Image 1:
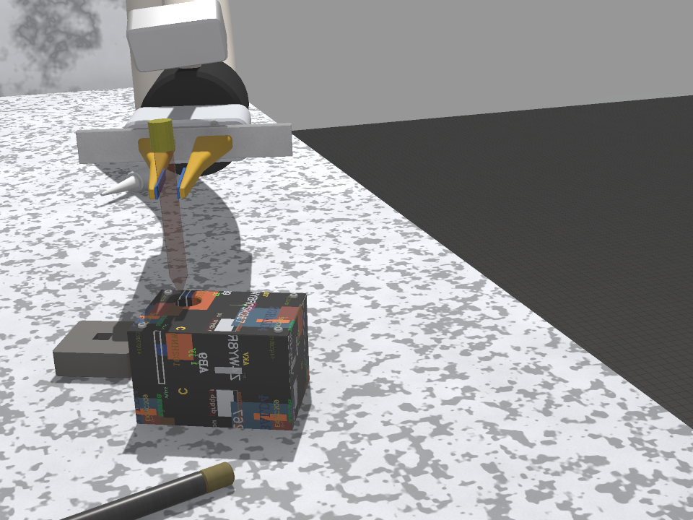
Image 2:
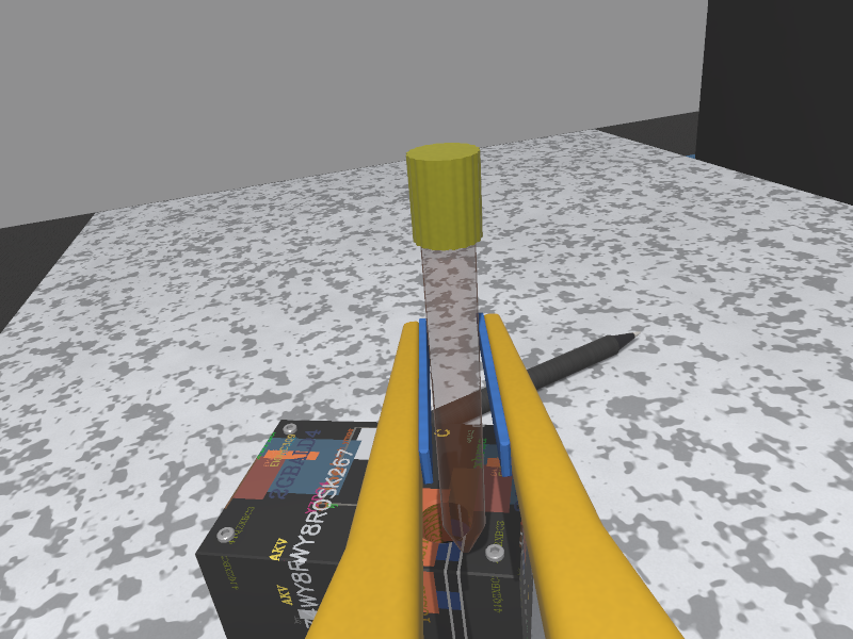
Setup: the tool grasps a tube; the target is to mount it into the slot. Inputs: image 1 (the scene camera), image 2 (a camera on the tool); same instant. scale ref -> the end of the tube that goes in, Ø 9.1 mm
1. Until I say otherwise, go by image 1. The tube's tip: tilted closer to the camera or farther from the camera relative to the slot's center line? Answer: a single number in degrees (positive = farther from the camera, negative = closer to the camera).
-1.7
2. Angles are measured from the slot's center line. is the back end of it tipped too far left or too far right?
left
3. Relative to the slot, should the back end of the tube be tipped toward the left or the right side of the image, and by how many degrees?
Toward the right side, 2.0 degrees
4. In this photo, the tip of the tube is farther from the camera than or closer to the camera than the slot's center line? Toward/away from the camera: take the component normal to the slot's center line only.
Farther
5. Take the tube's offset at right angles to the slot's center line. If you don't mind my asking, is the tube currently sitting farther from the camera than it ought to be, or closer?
farther
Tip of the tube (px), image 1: (180, 290)
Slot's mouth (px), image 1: (187, 301)
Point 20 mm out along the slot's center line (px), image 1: (184, 262)
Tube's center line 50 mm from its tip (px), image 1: (168, 194)
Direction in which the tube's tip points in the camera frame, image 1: [0.06, 0.95, 0.32]
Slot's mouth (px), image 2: (444, 519)
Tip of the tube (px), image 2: (465, 548)
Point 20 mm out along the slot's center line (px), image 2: (435, 452)
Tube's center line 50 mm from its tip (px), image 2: (454, 352)
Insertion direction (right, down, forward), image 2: [0.11, 0.89, 0.45]
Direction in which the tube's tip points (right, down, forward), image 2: [0.07, 0.88, 0.47]
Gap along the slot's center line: 1.4 mm
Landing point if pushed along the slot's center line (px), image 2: (466, 553)
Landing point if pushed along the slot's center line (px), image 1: (180, 293)
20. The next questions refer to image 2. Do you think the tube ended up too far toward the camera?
Yes
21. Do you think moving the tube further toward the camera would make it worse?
Yes
